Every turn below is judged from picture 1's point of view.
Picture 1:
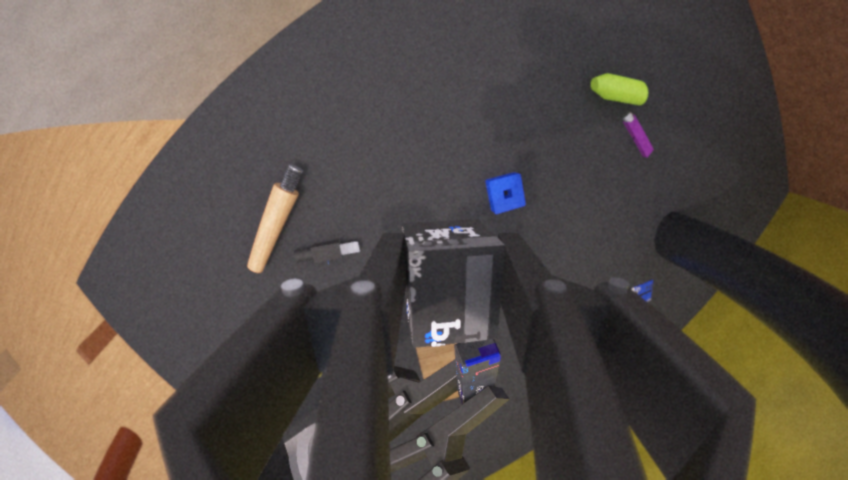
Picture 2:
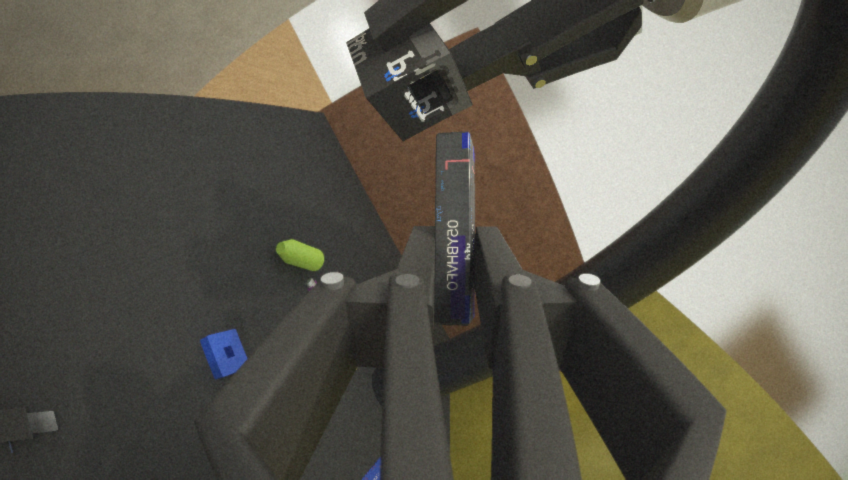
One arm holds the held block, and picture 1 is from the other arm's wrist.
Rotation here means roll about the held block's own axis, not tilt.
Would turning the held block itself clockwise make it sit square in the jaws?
No
